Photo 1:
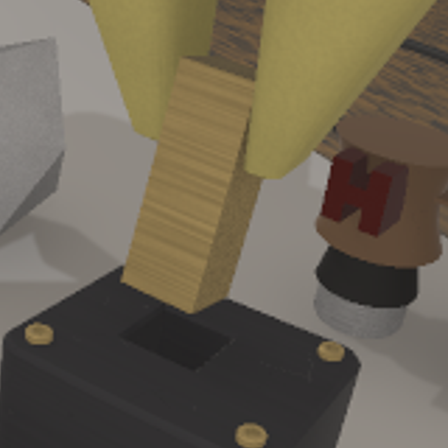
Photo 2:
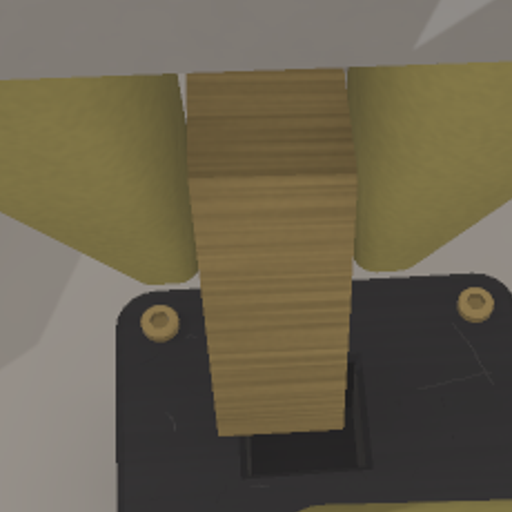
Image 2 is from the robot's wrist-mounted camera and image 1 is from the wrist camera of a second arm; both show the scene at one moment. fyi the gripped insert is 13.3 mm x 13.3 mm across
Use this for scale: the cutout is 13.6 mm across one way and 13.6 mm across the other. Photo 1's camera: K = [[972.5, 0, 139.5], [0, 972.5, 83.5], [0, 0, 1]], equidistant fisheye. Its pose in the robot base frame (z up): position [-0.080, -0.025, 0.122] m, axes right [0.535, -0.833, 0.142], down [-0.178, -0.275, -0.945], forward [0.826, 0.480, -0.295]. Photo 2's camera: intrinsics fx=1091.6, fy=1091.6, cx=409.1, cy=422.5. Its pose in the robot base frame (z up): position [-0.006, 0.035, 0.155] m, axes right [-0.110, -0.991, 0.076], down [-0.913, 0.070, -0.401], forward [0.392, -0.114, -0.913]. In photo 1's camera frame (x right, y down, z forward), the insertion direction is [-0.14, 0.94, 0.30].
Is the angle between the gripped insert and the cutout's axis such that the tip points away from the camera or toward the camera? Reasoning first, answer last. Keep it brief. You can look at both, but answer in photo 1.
If it were straight, the gripped insert would be seen about 61° from end-on
It's seen about 69° from end-on
Its tail end leans 69 - 61 = 8° away from the camera, so its tip points toward the camera
Answer: toward

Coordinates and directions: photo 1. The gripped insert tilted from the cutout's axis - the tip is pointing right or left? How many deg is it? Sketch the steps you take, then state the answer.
Tip at [175, 289]
30 mm back along its center line: [224, 115]
If it were straight, that would be at [205, 118]
The difference has a component of 17.9 px right
At about 6.47 px/mm, that's 17.9 / 6.47 = 2.8 mm
Its tail end leans asin(2.8 / 30) = 5° that way, so its tip points left
Answer: 5° left

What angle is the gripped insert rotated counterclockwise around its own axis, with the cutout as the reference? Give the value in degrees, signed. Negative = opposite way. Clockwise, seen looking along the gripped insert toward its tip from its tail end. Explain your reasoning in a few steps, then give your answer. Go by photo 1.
Across its tip, its midline runs from [141, 273] to [210, 304]
Matched to the cutout, that would run from [141, 273] to [210, 304]
So it's rolled about 0°
Answer: 0

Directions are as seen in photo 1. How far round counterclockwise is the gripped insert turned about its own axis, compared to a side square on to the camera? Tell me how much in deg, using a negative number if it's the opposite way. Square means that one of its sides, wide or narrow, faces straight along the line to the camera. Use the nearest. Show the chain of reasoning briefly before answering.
Across its tip, its midline runs from [141, 273] to [210, 304]
Square to the camera, that would run from [136, 277] to [214, 299]
So it's rolled about 23° clockwise
Answer: -23

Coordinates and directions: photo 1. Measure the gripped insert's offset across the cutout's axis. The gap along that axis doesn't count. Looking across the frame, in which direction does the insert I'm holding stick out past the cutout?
To the left.

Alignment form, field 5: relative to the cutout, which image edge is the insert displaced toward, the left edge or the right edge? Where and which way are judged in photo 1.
Left edge
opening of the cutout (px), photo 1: [179, 335]
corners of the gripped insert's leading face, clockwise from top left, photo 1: [120, 281], [161, 266], [227, 296], [191, 314]
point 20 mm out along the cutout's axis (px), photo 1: [199, 228]
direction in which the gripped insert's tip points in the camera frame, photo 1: [-0.25, 0.95, 0.17]
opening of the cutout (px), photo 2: [302, 414]
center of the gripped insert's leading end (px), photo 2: [277, 382]
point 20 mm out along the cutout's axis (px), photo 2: [300, 333]
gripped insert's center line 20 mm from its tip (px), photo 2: [273, 261]
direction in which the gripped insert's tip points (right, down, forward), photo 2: [-0.08, 0.54, 0.83]
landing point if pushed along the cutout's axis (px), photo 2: [279, 410]
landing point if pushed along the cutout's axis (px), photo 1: [168, 328]

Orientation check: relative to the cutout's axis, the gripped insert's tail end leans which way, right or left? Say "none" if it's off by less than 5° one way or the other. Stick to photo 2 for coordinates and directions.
none
